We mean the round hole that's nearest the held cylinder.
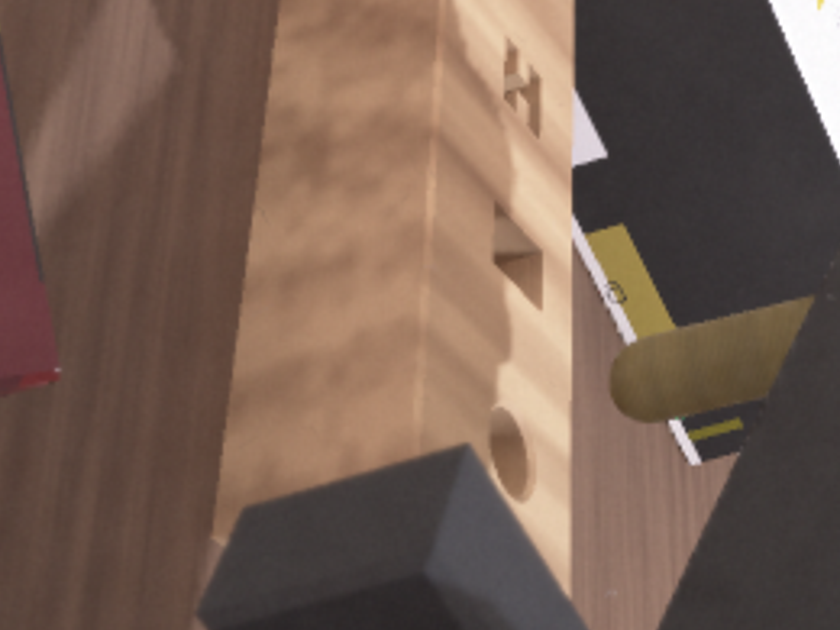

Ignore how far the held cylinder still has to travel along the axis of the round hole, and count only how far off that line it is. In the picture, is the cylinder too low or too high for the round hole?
It's too high in the picture.

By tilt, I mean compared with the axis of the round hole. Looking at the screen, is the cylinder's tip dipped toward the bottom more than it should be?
No

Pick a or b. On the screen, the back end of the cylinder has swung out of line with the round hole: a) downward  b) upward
a

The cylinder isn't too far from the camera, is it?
Yes, it is.

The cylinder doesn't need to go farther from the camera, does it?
No, it doesn't.

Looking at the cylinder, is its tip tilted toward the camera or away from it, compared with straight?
toward

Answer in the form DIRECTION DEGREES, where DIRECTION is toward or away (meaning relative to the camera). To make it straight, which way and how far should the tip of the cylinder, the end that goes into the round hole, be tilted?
away 7
